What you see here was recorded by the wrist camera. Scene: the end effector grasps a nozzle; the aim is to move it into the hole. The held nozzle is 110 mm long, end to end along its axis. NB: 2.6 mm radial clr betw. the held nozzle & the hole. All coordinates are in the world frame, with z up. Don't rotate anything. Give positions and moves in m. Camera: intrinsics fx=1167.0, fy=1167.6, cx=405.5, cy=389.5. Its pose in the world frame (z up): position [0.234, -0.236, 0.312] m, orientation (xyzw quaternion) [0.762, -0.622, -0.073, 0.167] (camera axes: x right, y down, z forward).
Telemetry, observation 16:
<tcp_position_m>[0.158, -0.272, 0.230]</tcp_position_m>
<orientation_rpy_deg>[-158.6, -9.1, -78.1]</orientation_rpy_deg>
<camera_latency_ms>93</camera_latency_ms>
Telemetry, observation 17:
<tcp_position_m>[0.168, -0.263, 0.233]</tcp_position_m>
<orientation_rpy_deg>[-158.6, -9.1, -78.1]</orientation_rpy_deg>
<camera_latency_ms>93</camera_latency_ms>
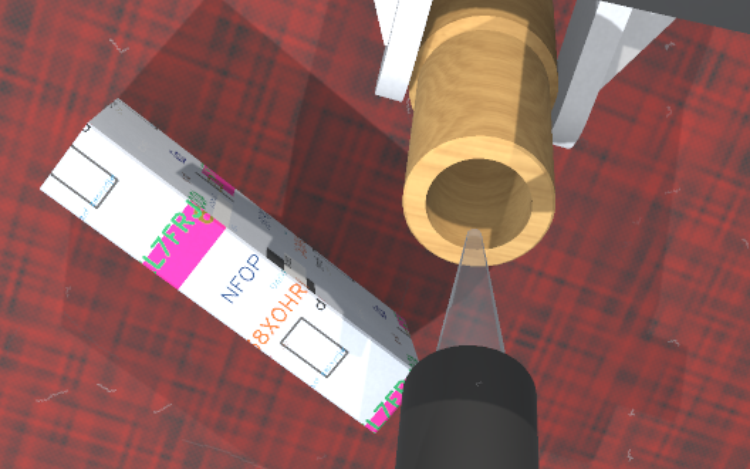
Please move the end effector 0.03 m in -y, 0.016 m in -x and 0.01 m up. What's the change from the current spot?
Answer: [-0.016, -0.030, 0.010]
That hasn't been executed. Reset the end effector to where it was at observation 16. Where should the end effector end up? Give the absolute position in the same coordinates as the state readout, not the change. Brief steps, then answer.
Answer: Now at [0.168, -0.263, 0.233]
Move by [-0.010, -0.009, -0.003]
x: 0.168 - 0.010 = 0.158
y: -0.263 - 0.009 = -0.272
z: 0.233 - 0.003 = 0.230
Answer: [0.158, -0.272, 0.230]
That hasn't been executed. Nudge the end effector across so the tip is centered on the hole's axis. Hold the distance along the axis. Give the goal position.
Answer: [0.169, -0.263, 0.233]
